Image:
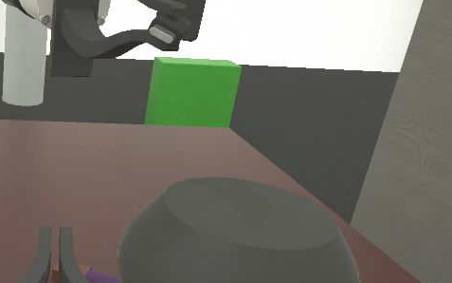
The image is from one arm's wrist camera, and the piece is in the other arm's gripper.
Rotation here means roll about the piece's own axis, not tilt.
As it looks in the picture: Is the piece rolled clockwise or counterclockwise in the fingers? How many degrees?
20.3° clockwise

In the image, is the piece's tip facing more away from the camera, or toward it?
toward

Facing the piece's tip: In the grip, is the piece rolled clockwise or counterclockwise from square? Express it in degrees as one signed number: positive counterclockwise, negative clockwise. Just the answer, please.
-20.3
